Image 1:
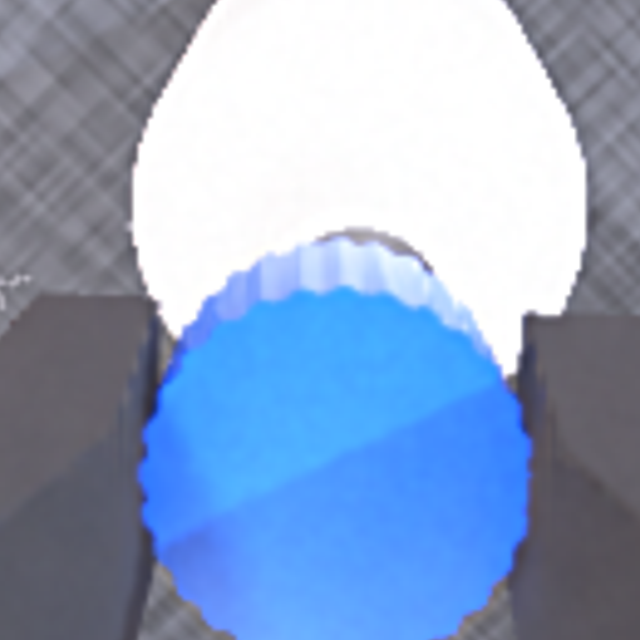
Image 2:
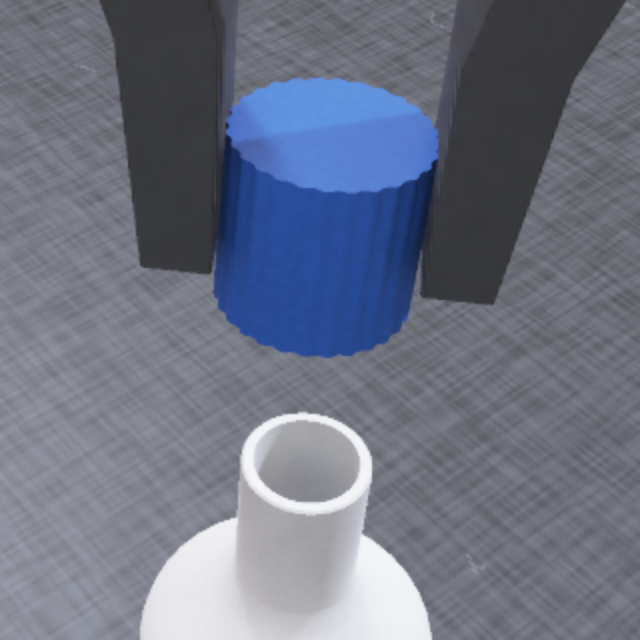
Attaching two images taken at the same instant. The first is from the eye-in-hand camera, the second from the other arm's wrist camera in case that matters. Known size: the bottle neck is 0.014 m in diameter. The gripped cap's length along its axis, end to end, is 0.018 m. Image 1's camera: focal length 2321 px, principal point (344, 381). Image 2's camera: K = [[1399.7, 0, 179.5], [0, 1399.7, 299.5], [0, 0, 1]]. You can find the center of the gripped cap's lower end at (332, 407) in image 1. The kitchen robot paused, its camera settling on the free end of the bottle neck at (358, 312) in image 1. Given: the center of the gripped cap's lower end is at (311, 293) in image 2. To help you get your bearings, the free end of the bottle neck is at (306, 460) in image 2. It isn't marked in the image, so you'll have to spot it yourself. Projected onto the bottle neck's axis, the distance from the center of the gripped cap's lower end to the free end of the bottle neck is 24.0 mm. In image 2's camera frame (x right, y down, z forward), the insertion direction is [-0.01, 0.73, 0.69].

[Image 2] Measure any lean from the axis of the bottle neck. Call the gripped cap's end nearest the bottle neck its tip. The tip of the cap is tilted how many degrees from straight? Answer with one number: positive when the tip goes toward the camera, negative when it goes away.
+5°
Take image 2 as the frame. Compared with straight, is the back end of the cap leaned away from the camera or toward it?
Away from the camera
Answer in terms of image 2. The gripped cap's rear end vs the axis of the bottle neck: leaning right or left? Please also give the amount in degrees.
Right, 1 deg
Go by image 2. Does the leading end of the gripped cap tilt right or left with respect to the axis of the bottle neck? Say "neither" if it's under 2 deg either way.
neither
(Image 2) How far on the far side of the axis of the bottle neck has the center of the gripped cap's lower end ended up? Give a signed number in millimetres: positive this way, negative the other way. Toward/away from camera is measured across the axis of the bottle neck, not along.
0.4
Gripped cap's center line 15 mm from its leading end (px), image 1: (336, 467)
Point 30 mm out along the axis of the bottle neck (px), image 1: (358, 447)
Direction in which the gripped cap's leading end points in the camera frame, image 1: [-0.02, -0.18, 0.98]
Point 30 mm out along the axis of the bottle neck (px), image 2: (331, 250)
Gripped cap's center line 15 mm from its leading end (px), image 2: (329, 160)
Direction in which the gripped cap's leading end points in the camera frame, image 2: [-0.05, 0.78, 0.63]
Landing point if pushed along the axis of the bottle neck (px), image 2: (293, 456)
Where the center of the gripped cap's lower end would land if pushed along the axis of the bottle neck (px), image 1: (337, 305)
